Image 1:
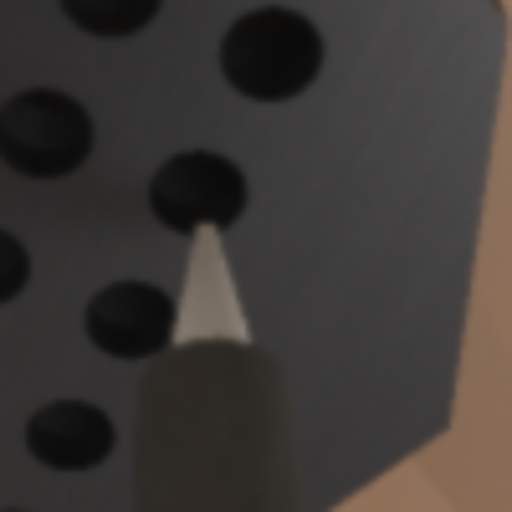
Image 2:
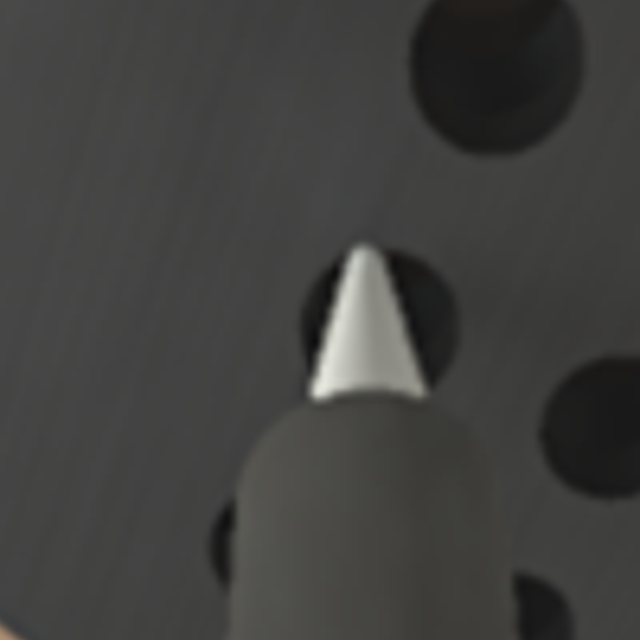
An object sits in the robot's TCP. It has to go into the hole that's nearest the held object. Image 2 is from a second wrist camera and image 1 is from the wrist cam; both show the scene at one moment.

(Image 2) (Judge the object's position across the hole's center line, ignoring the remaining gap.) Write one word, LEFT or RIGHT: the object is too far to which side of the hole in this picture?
LEFT
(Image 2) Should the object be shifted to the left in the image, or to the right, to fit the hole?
It should be shifted to the right.
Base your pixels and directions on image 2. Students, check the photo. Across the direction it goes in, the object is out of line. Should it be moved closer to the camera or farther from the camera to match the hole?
Farther
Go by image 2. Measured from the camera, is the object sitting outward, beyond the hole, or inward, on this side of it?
Inward
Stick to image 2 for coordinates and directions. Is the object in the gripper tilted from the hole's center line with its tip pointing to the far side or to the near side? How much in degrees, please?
0 deg
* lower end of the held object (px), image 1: (205, 231)
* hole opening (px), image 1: (198, 194)
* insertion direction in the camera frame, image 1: [-0.01, -0.54, 0.84]
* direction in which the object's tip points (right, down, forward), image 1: [0.00, -0.54, 0.84]
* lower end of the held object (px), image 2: (365, 262)
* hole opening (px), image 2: (380, 330)
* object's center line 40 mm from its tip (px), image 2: (371, 590)
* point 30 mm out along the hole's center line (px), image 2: (383, 566)
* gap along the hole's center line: 0.2 mm
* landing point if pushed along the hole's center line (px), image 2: (365, 261)
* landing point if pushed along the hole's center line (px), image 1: (205, 230)
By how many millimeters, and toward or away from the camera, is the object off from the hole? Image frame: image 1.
4.9 mm away from the camera.
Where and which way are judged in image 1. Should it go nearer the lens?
Yes
